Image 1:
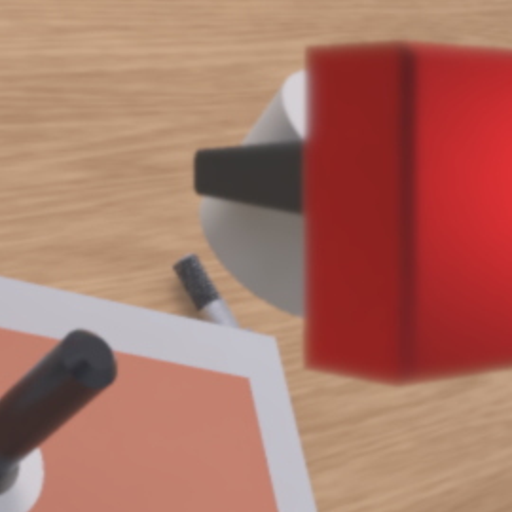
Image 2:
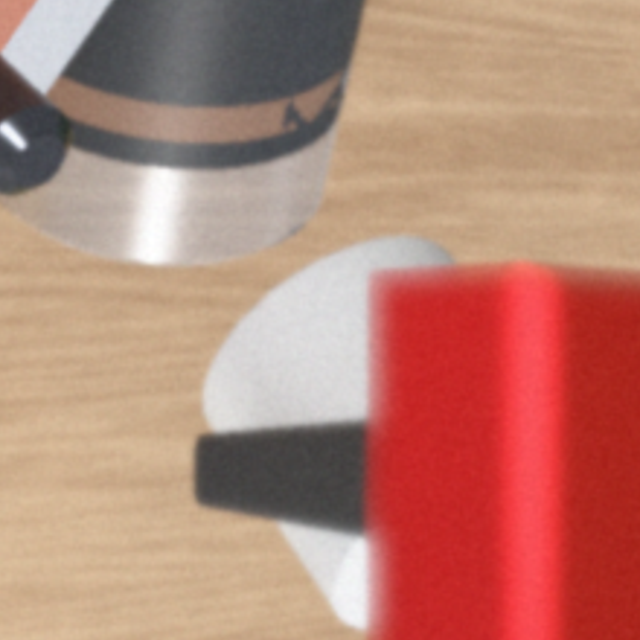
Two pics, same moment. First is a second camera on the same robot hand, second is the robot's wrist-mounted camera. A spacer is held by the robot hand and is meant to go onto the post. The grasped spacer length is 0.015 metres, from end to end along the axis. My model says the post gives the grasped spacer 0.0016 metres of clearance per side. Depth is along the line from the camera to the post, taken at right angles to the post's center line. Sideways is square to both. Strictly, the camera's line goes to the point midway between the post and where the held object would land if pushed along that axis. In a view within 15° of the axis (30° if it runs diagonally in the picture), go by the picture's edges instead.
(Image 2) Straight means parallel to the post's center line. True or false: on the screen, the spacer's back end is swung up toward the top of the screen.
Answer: False
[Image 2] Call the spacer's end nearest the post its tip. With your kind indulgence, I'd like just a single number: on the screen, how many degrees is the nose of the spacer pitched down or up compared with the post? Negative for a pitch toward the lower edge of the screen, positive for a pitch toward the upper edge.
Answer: +9.1°
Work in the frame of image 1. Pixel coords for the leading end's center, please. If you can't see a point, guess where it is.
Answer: (278, 250)
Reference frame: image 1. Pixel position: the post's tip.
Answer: (97, 352)
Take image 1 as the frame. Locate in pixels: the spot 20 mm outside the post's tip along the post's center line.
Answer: (199, 260)
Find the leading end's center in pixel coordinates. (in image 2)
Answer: (328, 340)
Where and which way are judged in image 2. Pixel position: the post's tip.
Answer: (39, 162)
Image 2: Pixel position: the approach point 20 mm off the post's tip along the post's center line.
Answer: (197, 316)
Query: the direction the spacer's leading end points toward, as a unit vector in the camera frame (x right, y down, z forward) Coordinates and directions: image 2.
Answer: [-0.41, -0.71, 0.58]
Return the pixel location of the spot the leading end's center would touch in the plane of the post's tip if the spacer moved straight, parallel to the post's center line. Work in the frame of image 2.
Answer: (68, 100)
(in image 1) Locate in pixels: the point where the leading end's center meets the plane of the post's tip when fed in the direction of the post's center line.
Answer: (111, 393)
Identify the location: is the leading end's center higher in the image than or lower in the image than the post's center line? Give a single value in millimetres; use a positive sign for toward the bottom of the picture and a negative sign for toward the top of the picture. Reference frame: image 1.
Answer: +4
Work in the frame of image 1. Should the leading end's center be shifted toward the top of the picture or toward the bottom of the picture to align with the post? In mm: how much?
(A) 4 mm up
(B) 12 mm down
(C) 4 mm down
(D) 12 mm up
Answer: A
